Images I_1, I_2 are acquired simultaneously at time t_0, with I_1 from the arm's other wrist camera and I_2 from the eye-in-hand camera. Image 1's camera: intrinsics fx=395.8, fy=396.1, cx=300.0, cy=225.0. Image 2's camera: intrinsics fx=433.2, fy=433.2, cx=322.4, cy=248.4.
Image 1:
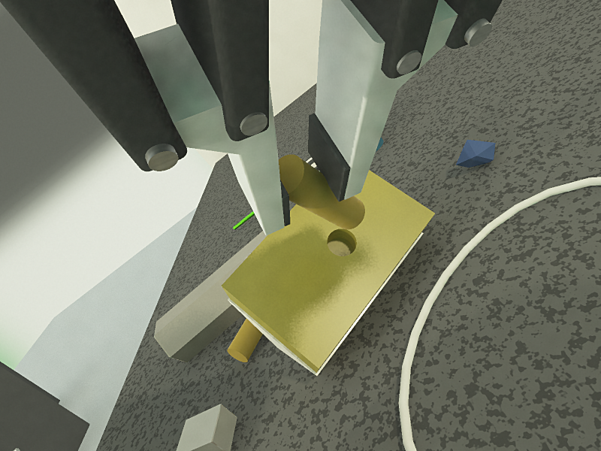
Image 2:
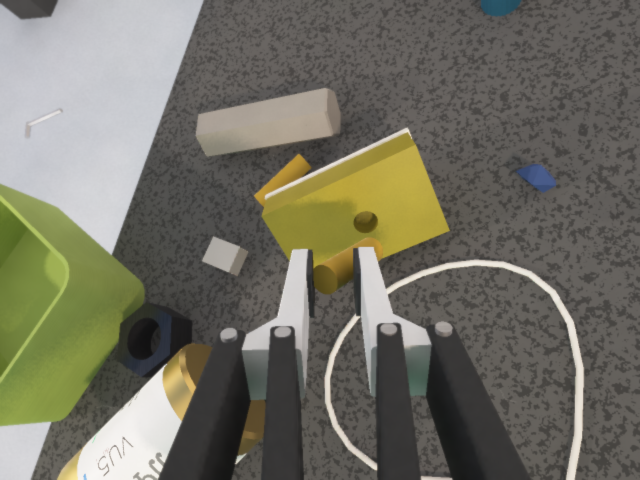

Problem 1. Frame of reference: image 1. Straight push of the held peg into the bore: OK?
Not yet. Tilt the held peg's rear end 31 degrees right and 16 degrees farther from the camera, pivoting on its tip. Then slide it straight in.
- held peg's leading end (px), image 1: (349, 213)
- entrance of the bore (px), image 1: (341, 242)
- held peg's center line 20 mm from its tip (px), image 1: (320, 195)
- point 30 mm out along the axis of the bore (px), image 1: (350, 209)
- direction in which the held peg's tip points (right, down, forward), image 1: [0.55, 0.25, 0.79]
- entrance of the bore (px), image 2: (365, 222)
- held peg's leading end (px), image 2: (371, 250)
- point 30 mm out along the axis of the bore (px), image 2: (371, 252)
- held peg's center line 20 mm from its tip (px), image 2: (348, 264)
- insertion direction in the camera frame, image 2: [0.00, -0.50, 0.87]
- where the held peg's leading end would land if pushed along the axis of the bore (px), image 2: (365, 222)
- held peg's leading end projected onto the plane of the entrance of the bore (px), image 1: (342, 242)
